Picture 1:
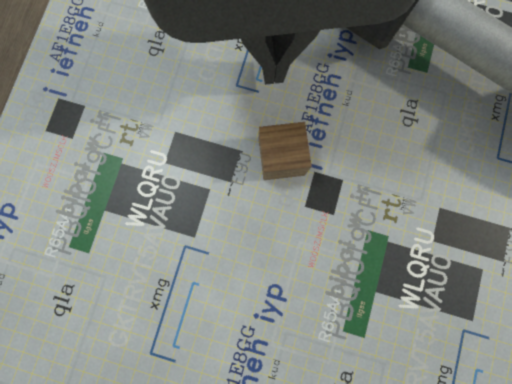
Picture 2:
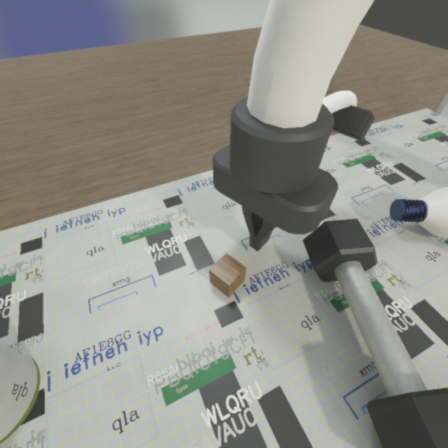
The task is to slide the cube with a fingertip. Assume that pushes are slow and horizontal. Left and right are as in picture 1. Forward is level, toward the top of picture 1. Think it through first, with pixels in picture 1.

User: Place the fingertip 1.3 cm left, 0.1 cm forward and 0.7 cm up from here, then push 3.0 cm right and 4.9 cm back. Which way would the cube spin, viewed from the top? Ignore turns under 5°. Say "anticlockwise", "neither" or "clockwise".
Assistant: Center of mass: (283, 152)
Path: (250, 58) to (304, 142)
Looking along the push, its line passes 1.2 cm left of the center of mass.
Pushing on the left turns it clockwise.
Answer: clockwise
